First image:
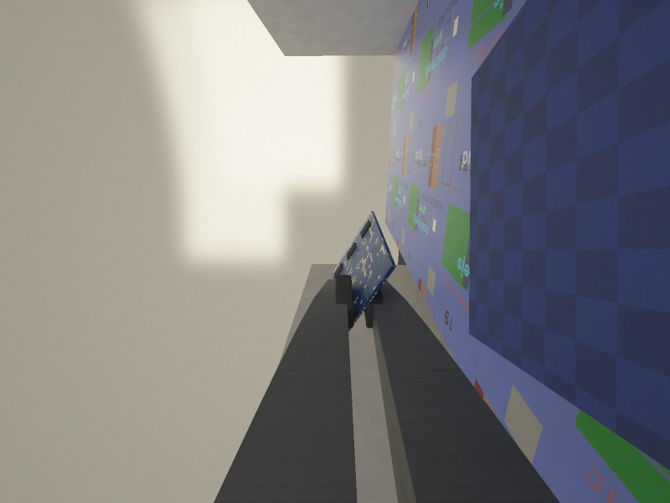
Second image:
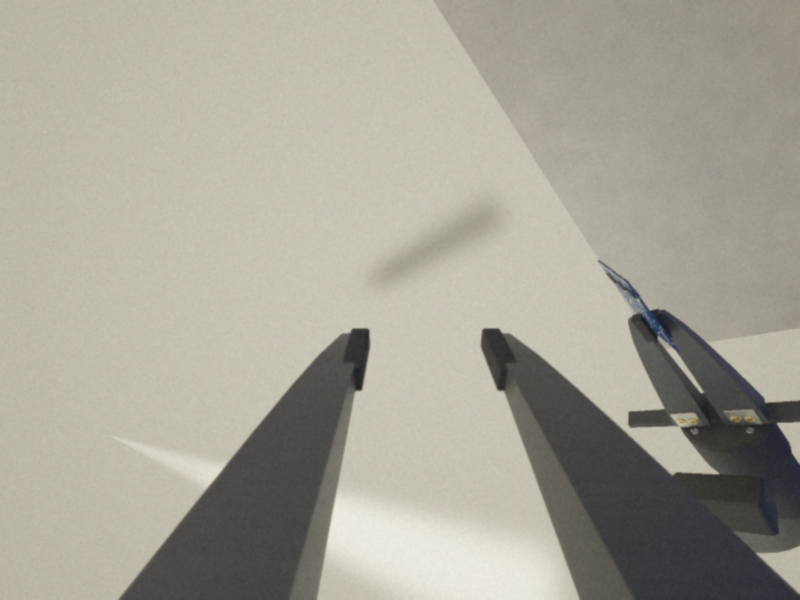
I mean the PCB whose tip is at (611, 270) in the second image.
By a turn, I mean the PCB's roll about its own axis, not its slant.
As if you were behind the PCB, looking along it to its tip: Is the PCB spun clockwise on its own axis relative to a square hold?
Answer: yes

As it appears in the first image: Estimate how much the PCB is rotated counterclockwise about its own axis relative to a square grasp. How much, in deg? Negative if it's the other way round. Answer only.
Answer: -30.1

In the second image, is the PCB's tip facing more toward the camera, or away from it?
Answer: toward
